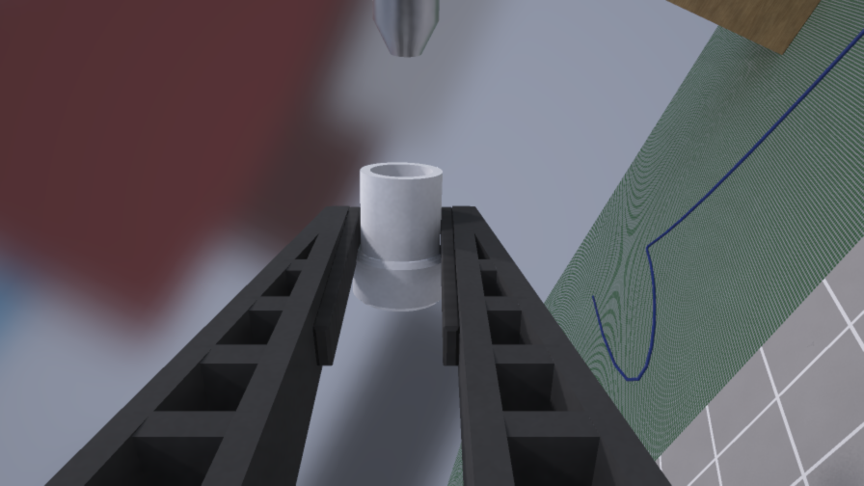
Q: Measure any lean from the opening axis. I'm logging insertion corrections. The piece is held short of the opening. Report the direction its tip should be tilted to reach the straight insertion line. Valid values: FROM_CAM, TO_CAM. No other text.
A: TO_CAM
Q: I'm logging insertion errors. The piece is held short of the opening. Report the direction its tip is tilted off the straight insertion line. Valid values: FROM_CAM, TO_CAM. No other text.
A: FROM_CAM
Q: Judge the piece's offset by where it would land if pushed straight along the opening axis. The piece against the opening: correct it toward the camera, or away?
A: away
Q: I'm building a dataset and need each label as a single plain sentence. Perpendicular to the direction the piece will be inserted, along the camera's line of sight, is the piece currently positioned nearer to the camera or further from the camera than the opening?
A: It is positioned nearer to the camera.
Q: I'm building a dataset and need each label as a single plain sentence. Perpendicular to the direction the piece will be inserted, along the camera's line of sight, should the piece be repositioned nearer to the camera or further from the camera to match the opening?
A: It should be repositioned further from the camera.
